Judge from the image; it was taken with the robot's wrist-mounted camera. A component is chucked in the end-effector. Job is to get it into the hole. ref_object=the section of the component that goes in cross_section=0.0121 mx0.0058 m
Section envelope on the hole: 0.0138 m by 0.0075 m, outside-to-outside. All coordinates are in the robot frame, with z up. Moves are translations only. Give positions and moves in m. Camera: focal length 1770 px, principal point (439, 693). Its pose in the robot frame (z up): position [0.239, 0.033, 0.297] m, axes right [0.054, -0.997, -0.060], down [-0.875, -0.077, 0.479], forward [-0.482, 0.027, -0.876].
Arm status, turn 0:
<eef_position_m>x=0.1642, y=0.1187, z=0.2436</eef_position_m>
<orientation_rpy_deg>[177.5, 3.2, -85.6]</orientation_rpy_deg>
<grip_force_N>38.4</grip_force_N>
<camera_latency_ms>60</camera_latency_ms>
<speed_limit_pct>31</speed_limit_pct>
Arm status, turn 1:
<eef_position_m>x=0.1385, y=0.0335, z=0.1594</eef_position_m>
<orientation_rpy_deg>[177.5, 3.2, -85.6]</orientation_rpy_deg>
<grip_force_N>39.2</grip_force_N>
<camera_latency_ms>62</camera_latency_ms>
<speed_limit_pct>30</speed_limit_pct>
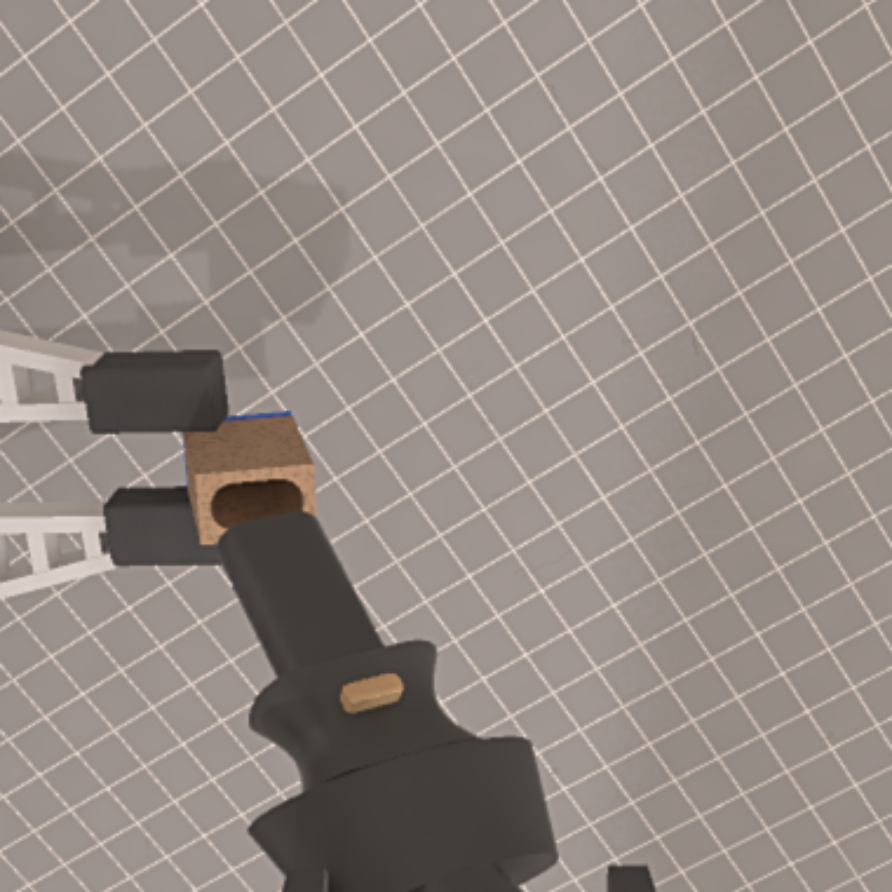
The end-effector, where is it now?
x=0.1385, y=0.0335, z=0.1594
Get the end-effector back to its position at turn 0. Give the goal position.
x=0.1642, y=0.1187, z=0.2436
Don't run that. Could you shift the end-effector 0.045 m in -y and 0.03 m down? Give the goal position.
x=0.1385, y=-0.0115, z=0.1294
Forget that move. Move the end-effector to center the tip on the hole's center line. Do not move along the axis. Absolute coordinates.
x=0.1175, y=0.0269, z=0.1584
